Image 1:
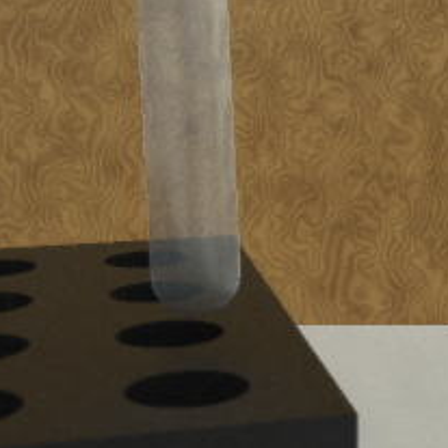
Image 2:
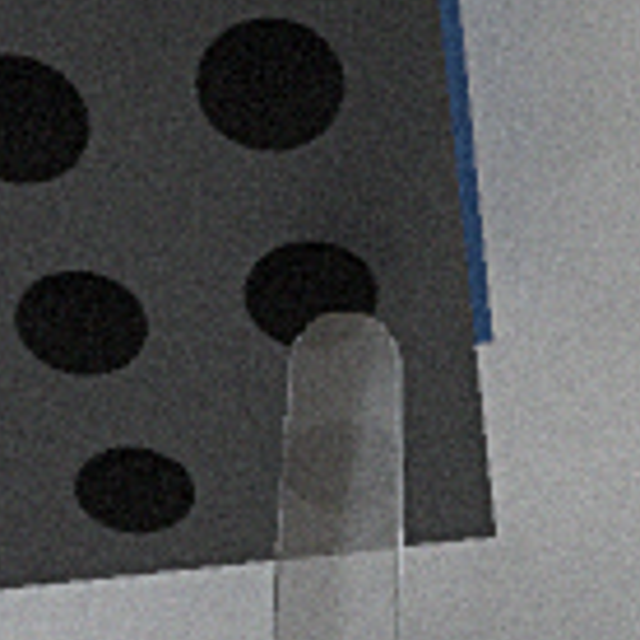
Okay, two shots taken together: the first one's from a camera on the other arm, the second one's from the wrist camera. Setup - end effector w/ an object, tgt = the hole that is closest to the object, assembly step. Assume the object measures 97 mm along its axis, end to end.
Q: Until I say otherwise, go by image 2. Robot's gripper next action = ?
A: Shift the object 4.2 mm left and 2.9 mm toward the camera. Then guide it straight in.
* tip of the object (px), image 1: [198, 315]
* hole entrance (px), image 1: [170, 333]
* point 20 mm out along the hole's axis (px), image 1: [168, 198]
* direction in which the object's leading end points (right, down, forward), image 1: [0.04, 1.00, 0.07]
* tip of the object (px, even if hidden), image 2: [346, 333]
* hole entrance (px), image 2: [310, 296]
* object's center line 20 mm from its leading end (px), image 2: [342, 451]
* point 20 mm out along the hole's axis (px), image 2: [310, 408]
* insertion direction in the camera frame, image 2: [0.00, -0.68, 0.73]
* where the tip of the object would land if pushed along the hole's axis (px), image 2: [346, 315]
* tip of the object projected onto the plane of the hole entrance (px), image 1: [198, 337]
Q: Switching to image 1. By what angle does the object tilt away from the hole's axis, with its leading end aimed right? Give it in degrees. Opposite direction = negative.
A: 2
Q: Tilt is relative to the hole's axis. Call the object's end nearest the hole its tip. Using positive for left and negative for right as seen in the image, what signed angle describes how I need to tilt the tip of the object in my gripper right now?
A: 2°
